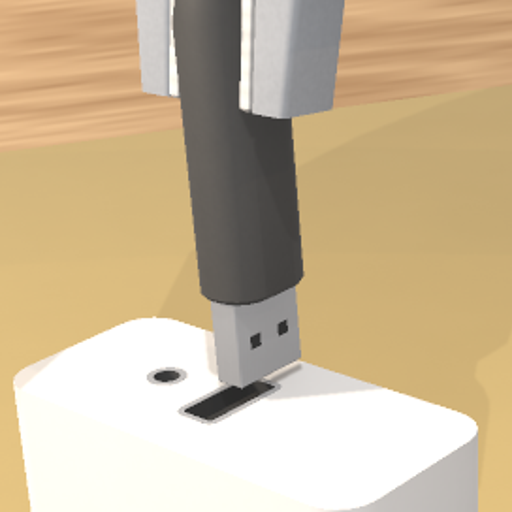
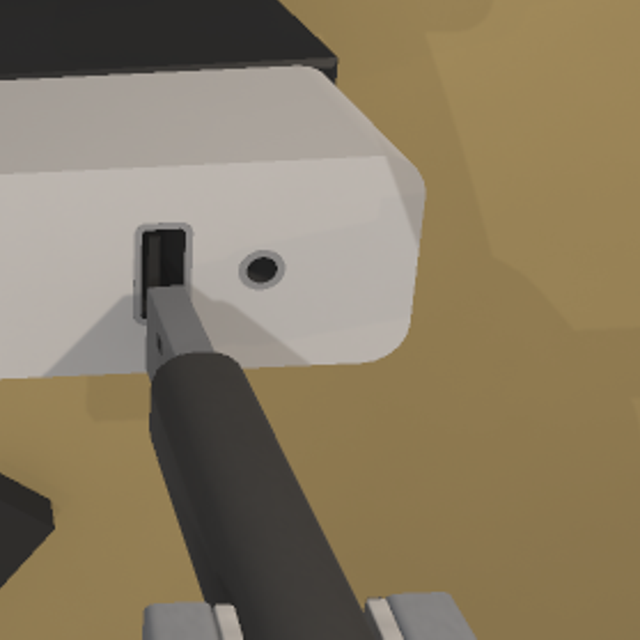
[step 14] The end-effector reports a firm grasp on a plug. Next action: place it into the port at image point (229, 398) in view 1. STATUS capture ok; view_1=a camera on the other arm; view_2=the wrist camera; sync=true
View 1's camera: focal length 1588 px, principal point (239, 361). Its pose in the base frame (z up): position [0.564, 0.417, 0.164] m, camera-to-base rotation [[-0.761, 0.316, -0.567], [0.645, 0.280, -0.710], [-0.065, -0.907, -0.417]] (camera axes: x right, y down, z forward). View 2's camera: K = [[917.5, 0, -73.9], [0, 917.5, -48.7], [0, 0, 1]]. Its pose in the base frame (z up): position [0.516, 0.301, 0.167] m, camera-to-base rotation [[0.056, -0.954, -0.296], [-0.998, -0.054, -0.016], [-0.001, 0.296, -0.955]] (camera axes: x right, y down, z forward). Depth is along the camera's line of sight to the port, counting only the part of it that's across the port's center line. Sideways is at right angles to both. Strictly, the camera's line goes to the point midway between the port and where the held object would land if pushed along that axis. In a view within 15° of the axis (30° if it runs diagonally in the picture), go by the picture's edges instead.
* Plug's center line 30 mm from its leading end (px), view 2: (257, 554)

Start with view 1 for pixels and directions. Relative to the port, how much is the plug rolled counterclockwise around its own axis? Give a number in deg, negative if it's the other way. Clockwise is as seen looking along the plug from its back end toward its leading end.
0.0

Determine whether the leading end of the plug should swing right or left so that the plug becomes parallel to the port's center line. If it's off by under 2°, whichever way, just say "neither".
neither

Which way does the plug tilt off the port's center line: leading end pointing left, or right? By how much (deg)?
Right, 1.3°

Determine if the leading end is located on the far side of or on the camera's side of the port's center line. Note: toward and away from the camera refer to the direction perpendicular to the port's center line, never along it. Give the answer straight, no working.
Far side

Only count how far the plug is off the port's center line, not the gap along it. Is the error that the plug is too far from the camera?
Yes
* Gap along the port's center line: 2.0 mm
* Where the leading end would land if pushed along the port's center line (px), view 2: (160, 315)
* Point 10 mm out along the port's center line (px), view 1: (224, 330)
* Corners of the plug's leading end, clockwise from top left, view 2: (146, 286), (184, 283), (181, 366), (145, 368)
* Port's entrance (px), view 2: (162, 274)
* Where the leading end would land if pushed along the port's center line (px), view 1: (261, 383)

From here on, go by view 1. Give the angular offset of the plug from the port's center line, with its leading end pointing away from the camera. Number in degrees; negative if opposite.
-1.5

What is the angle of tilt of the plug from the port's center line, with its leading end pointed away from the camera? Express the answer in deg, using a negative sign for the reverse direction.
-1.5
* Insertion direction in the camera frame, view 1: [0.07, 0.91, 0.42]
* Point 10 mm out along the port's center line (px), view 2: (184, 331)
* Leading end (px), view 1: (260, 370)
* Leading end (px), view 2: (164, 326)
